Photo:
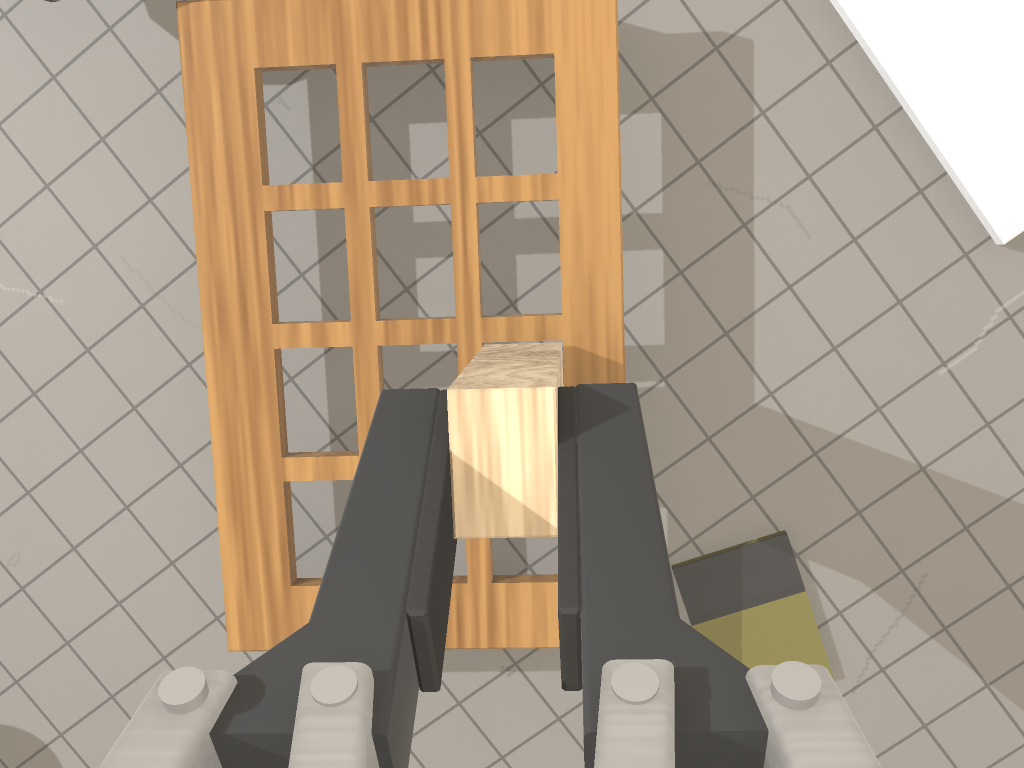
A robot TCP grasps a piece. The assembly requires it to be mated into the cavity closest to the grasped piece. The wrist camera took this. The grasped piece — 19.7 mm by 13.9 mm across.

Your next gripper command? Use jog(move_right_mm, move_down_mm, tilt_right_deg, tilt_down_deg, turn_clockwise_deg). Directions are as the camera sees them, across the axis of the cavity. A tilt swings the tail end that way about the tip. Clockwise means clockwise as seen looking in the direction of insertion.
jog(-0.2, 0.2, 0, 0, 0)
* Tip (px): (525, 397)
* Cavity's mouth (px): (524, 397)
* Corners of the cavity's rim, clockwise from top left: (481, 342), (562, 340), (565, 451), (486, 452)
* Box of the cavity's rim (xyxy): [481, 340, 565, 452]
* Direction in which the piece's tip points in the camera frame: [0.06, -0.15, 0.99]
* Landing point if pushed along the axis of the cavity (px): (525, 396)
